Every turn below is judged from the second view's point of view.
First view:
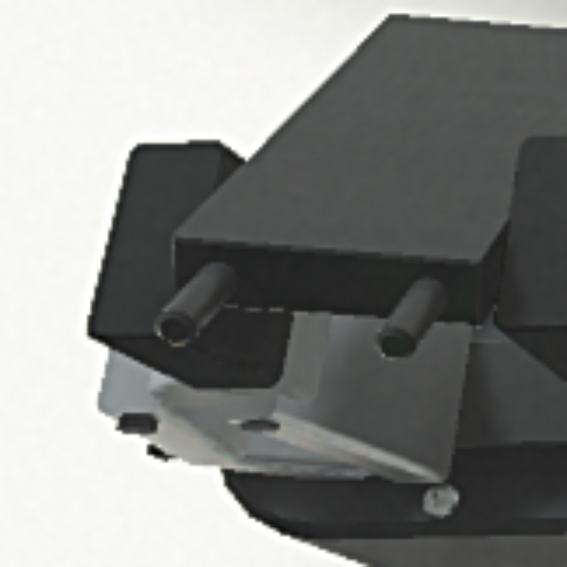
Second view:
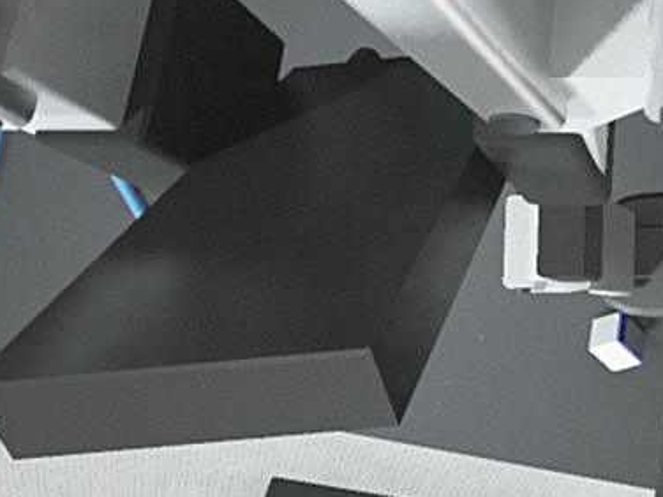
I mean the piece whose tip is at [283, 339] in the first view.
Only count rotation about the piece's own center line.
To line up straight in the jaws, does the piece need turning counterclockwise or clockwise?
Clockwise

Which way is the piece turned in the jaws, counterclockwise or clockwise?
Counterclockwise
